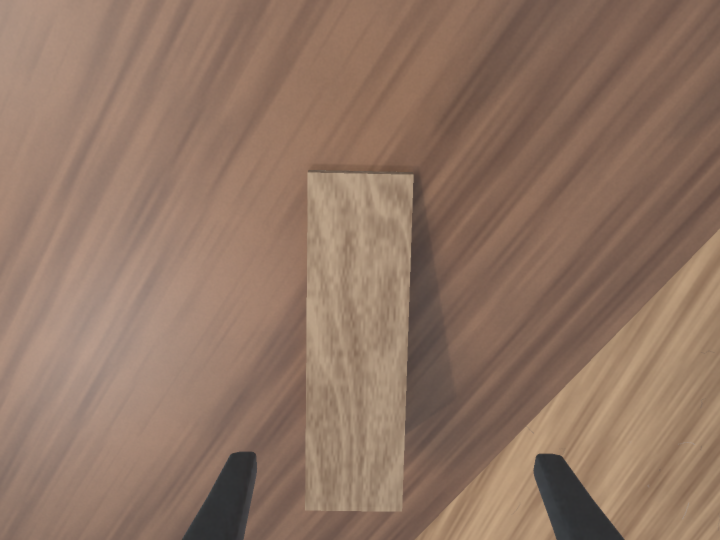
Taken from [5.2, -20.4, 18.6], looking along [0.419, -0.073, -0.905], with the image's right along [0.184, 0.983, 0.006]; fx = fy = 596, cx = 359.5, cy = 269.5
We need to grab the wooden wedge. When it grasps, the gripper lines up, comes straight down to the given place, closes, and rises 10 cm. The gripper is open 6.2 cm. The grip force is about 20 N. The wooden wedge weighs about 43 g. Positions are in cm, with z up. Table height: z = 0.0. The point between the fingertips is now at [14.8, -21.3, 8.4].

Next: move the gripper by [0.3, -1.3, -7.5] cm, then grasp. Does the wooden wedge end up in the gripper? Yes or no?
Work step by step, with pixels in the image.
Open fingertips: [254, 316] and [436, 318]
Their height above the table: 0.9 cm
Way in: clear.
The fingers overlap it by 1.0 cm from their tips.
Width at the pads: 3.2 cm
Once gripped, the pads press on it head-on.
Weight: about 43 g
Center of mass: [356, 376], 2.2 cm horizontally from the middle of where it's gripped
The pads can hold that.
Answer: Yes

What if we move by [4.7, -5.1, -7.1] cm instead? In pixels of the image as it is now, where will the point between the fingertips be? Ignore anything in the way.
[268, 439]

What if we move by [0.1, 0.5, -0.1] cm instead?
[420, 460]

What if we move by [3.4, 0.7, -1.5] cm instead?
[438, 514]

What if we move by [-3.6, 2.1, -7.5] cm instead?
[430, 191]

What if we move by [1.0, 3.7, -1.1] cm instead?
[550, 438]

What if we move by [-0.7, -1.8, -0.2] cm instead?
[311, 446]

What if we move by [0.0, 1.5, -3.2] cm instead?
[444, 370]

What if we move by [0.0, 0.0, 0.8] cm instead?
[398, 490]
